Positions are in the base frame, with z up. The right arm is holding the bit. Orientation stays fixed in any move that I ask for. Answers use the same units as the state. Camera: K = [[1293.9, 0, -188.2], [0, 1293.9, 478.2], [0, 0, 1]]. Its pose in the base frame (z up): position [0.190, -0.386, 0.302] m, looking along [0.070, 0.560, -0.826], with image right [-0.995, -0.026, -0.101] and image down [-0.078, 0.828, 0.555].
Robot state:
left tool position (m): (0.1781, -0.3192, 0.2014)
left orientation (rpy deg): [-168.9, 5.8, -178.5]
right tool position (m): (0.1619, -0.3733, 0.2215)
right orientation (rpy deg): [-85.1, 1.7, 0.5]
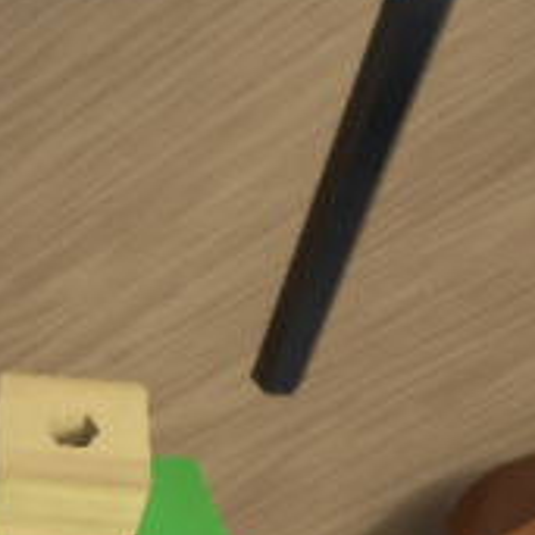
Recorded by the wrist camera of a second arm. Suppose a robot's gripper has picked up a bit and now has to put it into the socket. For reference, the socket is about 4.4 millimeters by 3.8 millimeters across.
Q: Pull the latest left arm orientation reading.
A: [-168.9, 5.8, -178.5]
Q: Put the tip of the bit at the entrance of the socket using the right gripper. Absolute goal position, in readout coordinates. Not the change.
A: (0.1780, -0.3712, 0.2277)
